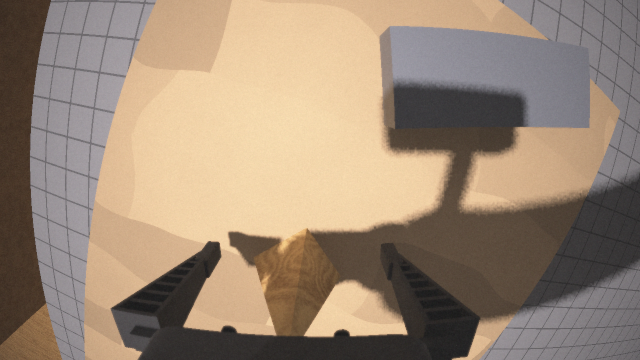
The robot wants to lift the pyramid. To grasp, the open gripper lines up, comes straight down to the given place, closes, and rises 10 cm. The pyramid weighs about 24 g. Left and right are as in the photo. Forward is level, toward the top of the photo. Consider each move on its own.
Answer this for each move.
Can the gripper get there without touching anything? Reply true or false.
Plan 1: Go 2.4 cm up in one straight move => true
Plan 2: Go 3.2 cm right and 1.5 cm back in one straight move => false
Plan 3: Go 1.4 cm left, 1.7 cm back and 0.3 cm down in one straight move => true
